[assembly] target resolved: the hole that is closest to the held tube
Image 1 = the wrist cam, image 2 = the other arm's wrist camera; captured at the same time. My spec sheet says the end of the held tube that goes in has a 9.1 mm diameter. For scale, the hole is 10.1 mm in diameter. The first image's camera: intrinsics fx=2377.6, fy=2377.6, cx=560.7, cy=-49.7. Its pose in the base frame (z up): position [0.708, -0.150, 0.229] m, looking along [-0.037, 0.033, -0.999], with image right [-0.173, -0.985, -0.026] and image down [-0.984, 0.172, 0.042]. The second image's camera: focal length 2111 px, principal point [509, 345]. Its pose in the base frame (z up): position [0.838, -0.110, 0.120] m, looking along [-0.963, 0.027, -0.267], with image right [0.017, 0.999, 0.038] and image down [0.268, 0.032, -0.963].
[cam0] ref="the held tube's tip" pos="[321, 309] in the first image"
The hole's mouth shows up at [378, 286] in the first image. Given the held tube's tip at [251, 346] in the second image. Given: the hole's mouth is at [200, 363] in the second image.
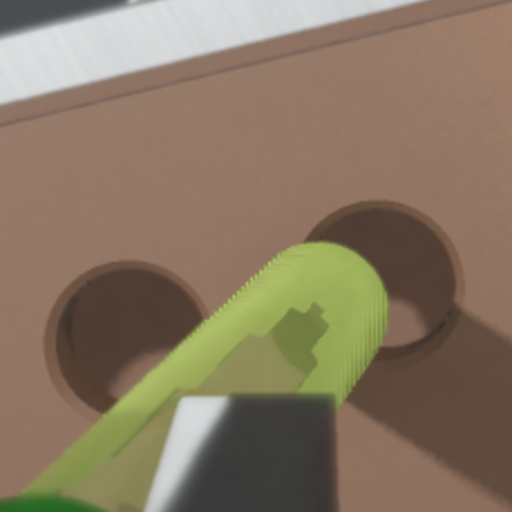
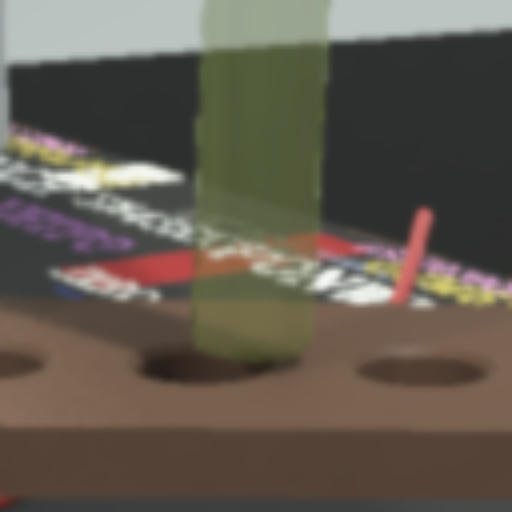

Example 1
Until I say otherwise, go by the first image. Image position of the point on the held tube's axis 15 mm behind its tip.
[278, 358]
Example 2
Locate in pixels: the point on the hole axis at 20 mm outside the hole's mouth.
[342, 350]
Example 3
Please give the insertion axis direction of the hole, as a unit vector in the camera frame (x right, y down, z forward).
[0.03, -0.04, 1.00]
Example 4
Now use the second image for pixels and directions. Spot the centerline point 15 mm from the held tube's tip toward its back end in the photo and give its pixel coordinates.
[259, 151]
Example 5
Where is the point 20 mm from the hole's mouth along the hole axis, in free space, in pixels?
[200, 100]
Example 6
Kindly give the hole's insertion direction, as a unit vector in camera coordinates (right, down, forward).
[-0.04, 0.96, 0.27]
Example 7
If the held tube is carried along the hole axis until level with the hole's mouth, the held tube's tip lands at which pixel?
[251, 362]
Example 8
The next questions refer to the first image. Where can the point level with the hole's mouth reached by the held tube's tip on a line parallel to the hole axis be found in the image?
[323, 305]
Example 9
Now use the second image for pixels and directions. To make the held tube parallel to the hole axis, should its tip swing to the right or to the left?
right
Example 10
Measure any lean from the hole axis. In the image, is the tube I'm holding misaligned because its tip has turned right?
No
